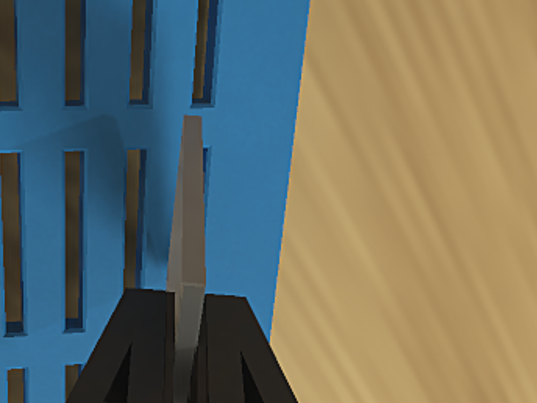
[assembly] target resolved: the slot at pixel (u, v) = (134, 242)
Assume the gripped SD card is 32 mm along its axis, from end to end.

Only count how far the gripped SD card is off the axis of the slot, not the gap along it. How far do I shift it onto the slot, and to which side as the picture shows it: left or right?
5.0 mm to the left

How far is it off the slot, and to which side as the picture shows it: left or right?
5.0 mm to the right

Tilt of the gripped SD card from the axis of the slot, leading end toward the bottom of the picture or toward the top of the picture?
Up

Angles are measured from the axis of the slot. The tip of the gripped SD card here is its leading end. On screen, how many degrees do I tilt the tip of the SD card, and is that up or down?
15°, down

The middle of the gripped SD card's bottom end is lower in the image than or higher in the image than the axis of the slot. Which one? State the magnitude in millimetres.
6.4 mm higher

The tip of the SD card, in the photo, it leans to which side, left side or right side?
right

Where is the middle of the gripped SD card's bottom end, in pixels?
(182, 204)

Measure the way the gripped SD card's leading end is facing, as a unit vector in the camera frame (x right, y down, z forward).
[0.07, -0.65, 0.76]

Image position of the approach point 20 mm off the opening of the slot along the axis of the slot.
(174, 304)

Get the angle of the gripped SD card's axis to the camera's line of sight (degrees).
32

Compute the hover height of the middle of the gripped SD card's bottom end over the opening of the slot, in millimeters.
4.6

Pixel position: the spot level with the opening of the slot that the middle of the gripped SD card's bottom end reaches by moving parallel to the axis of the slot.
(172, 193)

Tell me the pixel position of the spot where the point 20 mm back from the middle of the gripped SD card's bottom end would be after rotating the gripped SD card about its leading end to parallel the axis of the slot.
(235, 261)

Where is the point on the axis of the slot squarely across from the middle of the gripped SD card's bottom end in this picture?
(142, 254)

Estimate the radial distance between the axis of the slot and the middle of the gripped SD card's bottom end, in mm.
8.1
